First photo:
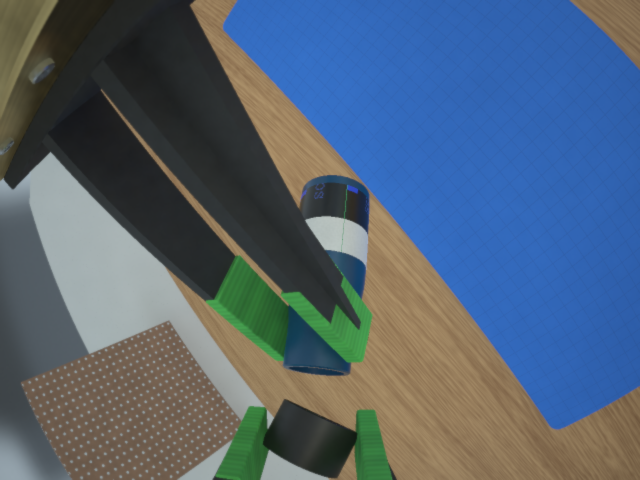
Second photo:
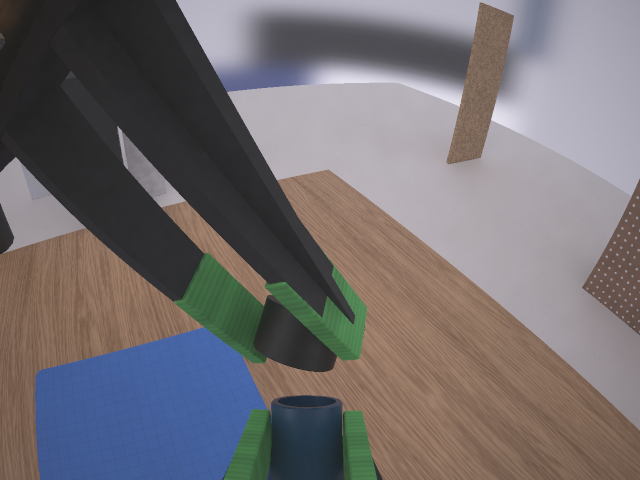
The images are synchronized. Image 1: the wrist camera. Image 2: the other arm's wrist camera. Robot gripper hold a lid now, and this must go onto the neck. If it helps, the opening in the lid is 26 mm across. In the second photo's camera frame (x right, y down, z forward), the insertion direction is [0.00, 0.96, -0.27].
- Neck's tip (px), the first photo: (316, 371)
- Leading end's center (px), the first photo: (322, 416)
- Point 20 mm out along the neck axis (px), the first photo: (310, 425)
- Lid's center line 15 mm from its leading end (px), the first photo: (302, 454)
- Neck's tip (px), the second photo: (306, 401)
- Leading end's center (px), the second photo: (293, 355)
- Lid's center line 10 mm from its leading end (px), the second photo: (301, 328)
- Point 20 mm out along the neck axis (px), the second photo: (306, 344)
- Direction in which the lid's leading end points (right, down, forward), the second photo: [-0.29, 0.95, -0.08]
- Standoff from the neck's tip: 16 mm
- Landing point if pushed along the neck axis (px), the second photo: (293, 401)
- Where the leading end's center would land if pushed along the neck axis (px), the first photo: (326, 371)

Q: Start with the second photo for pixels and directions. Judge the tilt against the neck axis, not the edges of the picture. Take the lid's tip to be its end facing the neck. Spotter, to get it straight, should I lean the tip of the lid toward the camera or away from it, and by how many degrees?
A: Toward the camera, 11°

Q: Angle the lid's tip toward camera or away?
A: toward

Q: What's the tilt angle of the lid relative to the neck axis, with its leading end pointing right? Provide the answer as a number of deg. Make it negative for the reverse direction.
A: -16

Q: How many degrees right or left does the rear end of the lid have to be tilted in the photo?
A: 16° left.
